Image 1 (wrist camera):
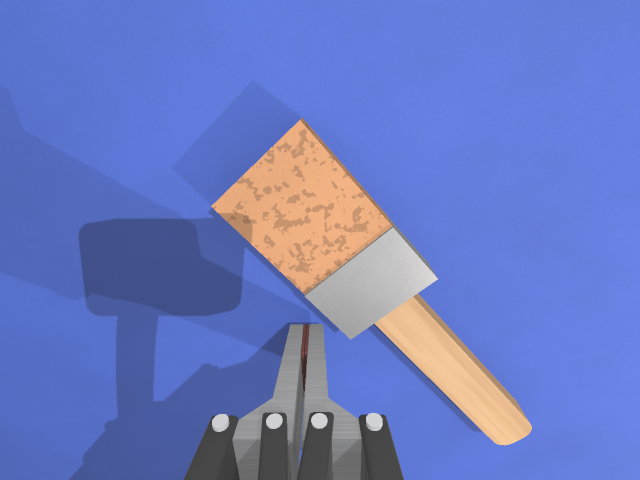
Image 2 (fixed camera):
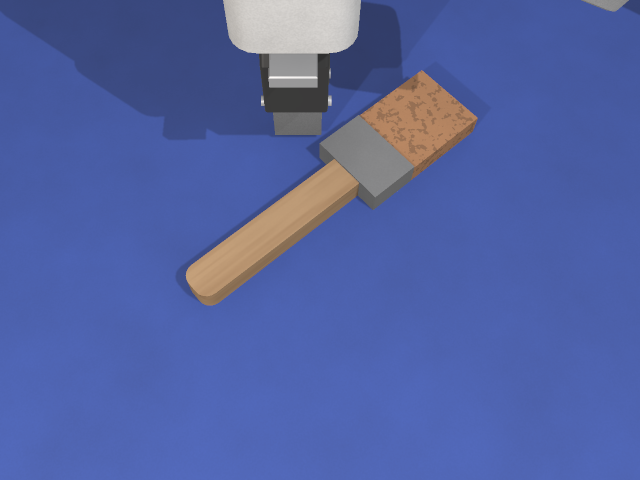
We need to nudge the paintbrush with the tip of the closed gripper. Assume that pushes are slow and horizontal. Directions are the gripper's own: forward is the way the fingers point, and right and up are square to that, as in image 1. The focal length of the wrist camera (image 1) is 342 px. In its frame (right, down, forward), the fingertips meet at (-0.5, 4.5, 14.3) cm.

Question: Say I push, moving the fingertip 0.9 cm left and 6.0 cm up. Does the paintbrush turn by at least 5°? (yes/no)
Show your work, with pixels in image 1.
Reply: The push goes from (307, 347) to (274, 211).
In image 1, it goes mostly up.
The center of mass is at (385, 296).
The push's line passes left of the center of mass.
Pushing up, left of the center of mass, turns it clockwise.
Answer: yes
